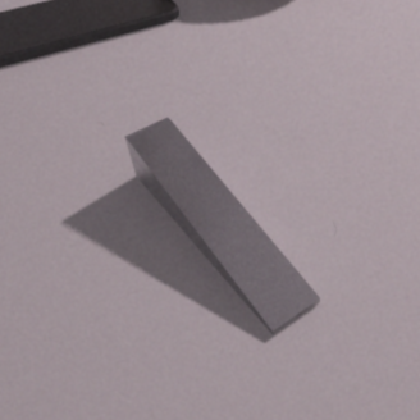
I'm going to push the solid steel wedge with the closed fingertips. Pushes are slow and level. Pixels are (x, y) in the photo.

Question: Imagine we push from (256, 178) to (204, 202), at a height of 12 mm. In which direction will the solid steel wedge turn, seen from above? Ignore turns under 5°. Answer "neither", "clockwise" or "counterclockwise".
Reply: clockwise
